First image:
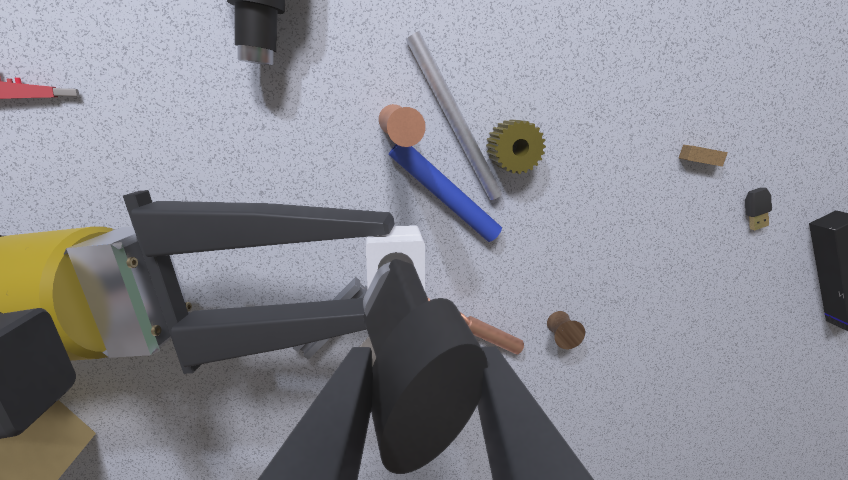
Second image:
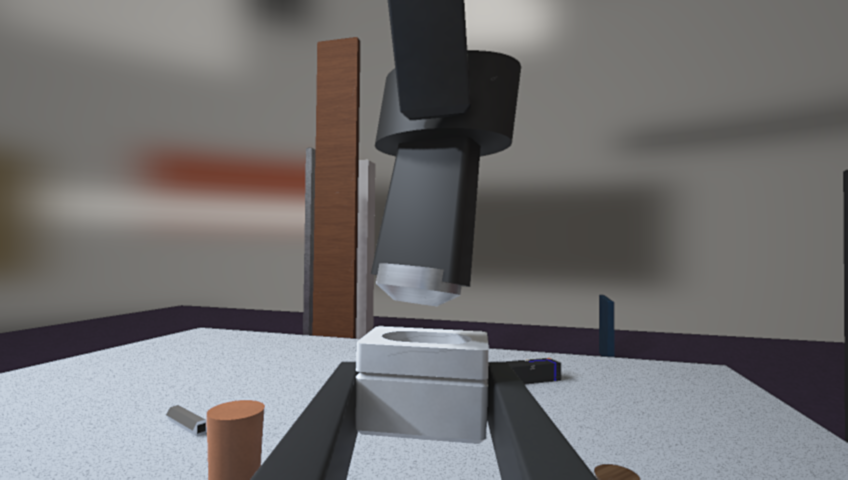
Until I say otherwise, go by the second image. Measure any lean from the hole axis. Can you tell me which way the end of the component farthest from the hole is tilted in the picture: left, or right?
Right
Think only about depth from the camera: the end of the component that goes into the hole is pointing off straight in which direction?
Toward the camera
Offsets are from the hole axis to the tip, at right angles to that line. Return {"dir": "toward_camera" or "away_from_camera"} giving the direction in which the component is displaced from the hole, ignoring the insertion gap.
{"dir": "toward_camera"}
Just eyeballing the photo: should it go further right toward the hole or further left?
It should go further right.
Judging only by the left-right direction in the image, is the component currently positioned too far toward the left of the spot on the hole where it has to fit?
Yes
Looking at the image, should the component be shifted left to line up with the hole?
No
